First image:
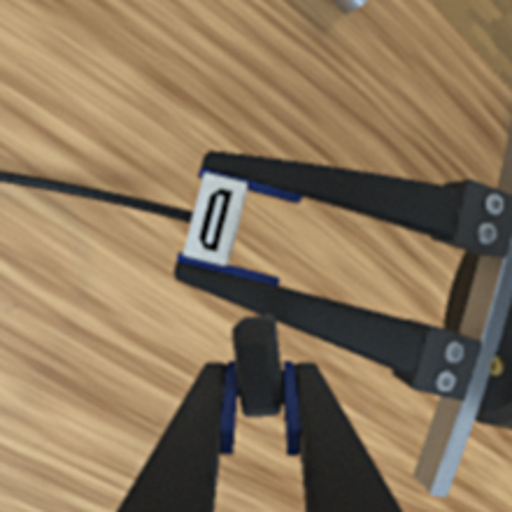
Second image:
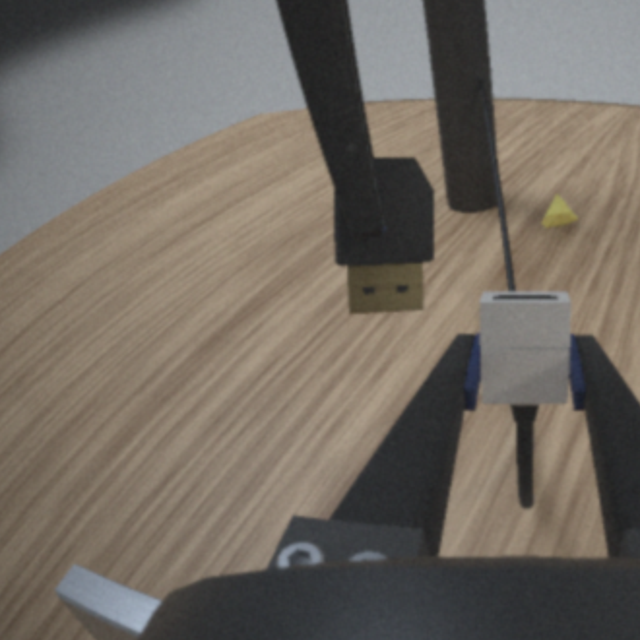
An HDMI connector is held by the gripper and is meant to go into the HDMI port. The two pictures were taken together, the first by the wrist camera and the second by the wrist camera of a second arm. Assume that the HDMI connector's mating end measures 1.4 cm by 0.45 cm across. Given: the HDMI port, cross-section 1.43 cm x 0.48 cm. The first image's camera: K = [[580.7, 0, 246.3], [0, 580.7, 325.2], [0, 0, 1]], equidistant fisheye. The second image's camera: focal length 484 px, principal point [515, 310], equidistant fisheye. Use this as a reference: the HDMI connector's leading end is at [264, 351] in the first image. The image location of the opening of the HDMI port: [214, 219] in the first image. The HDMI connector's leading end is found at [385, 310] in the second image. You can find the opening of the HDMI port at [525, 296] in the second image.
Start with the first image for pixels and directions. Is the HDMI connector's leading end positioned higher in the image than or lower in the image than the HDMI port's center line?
lower
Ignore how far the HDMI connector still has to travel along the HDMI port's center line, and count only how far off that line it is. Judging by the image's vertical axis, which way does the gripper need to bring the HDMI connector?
Up
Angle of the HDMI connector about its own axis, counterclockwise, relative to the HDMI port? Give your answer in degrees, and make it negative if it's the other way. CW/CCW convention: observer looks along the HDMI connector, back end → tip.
22
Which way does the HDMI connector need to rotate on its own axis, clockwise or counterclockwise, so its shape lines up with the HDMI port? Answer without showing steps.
clockwise
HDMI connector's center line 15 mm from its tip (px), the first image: [259, 363]
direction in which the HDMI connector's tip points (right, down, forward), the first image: [0.09, -0.11, 0.99]
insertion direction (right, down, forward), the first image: [0.01, -0.13, 0.99]
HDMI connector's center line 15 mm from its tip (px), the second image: [383, 230]
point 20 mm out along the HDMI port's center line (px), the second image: [525, 205]
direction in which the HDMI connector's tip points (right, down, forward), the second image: [0.00, 0.98, 0.18]
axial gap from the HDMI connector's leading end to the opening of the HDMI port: 1.6 mm
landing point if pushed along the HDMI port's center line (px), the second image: [386, 318]
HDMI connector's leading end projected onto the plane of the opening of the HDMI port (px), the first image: [263, 350]
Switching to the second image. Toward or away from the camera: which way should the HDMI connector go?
Away from the camera
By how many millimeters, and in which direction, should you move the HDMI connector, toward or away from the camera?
14.6 mm away from the camera
